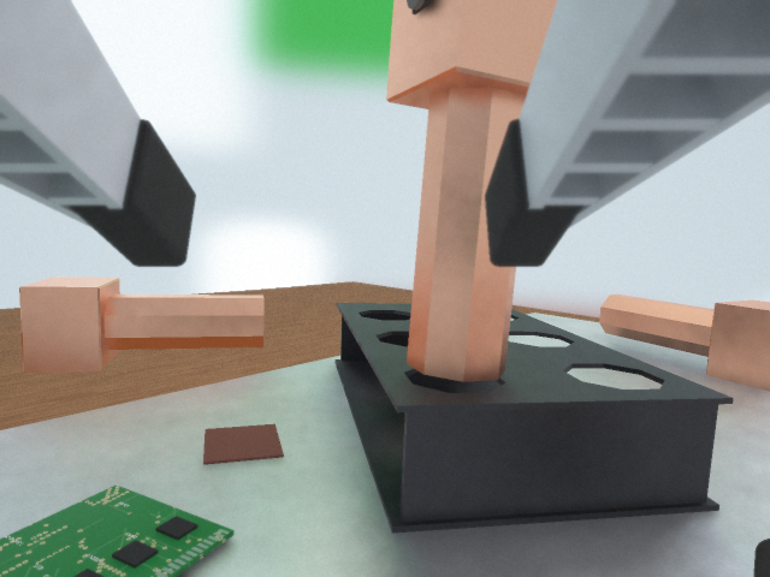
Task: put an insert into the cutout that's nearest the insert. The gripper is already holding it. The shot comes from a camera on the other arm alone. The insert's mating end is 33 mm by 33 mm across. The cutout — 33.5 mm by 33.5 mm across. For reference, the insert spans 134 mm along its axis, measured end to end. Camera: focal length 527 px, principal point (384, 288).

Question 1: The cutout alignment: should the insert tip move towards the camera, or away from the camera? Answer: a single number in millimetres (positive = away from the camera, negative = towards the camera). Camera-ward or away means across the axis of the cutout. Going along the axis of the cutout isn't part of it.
-3.4
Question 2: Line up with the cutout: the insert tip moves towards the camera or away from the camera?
Towards
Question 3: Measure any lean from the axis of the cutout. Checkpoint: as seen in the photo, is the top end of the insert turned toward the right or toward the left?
right
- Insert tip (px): (455, 367)
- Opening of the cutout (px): (454, 377)
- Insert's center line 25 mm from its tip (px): (462, 299)
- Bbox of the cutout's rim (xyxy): [405, 364, 503, 392]
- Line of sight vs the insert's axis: 75.5°
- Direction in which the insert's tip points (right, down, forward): [-0.08, 0.99, 0.12]
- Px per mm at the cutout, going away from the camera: 0.8
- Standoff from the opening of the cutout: 2.8 mm
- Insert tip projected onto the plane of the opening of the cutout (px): (455, 374)
